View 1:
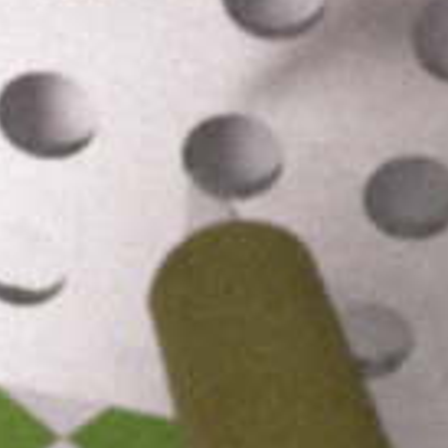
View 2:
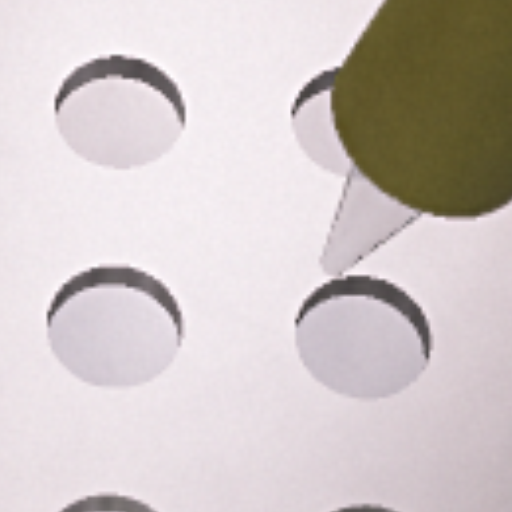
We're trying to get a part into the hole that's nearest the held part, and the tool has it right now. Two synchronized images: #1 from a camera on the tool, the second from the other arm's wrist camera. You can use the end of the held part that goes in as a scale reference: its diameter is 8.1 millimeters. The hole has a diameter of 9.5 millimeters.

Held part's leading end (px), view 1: (196, 177)
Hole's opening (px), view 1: (232, 157)
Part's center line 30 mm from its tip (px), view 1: (264, 384)
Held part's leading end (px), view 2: (331, 266)
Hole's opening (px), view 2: (362, 336)
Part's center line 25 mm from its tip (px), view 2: (477, 64)
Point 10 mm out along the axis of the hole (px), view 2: (381, 271)
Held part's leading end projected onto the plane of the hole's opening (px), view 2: (319, 313)
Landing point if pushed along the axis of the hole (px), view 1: (203, 135)
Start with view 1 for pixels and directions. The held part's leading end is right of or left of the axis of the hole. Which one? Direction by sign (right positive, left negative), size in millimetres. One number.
-2.9
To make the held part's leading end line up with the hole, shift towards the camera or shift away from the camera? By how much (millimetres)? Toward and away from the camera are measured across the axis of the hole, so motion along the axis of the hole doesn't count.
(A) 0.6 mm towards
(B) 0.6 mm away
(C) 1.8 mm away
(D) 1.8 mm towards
C
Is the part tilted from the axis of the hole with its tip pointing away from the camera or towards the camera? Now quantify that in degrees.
Away, 3.0°
